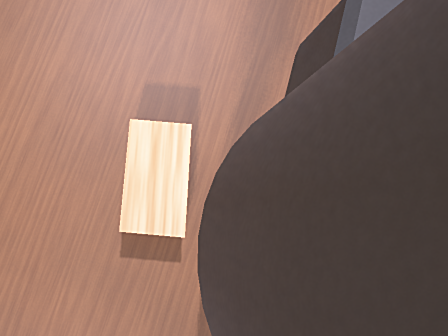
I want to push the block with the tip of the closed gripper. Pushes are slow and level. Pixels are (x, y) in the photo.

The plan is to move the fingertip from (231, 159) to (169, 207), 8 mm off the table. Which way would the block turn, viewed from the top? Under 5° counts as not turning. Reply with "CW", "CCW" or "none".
CW
